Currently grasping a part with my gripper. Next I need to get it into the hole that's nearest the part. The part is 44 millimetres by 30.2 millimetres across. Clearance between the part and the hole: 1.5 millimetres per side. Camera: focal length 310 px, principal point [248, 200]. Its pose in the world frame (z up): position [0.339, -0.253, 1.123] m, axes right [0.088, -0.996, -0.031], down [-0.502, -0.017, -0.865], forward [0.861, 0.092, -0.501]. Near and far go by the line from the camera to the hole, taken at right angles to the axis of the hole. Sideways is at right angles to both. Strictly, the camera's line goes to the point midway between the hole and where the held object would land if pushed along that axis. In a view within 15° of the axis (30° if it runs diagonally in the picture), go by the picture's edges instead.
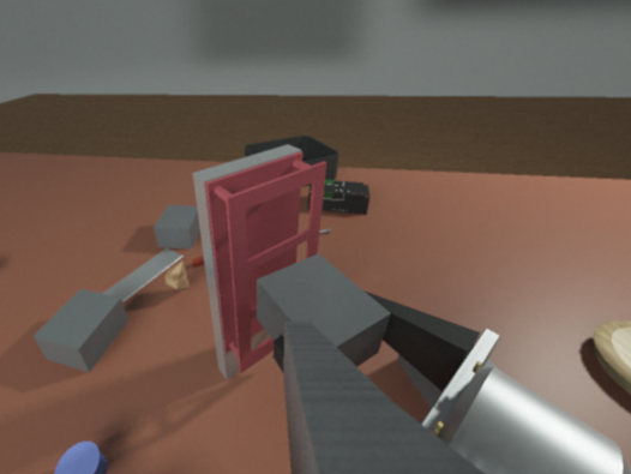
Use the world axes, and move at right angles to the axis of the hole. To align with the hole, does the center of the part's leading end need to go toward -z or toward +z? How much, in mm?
3 mm +z

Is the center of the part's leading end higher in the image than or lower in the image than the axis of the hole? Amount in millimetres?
2 mm lower

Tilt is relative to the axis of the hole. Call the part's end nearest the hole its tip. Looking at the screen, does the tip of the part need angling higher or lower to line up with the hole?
Lower

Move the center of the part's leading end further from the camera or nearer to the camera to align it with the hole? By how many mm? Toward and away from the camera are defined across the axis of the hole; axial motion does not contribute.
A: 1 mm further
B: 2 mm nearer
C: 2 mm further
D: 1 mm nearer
B

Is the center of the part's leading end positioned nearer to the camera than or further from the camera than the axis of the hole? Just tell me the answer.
Further

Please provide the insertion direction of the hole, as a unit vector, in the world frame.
[0.76, 0.65, 0.00]

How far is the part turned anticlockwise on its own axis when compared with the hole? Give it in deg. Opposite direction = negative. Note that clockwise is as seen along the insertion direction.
-2

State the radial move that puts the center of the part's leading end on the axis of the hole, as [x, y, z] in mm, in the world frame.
[0.0, 0.0, 2.8]

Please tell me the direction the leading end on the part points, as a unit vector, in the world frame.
[0.82, 0.57, 0.00]

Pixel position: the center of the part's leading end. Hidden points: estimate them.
[287, 285]

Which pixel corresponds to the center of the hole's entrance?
[280, 275]

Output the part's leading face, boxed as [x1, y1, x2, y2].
[256, 253, 318, 317]

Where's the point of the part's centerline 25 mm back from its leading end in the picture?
[315, 314]

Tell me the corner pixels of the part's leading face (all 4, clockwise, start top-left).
[256, 279], [318, 253], [313, 289], [256, 317]

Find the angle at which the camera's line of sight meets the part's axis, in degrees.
56

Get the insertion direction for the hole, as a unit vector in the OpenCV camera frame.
[-0.58, -0.39, 0.71]

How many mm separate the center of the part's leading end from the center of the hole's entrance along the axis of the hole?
7 mm

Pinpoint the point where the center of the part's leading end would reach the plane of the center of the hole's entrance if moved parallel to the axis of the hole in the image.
[280, 278]

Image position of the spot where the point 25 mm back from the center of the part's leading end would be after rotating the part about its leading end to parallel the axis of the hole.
[318, 312]

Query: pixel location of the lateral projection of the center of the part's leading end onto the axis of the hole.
[287, 281]
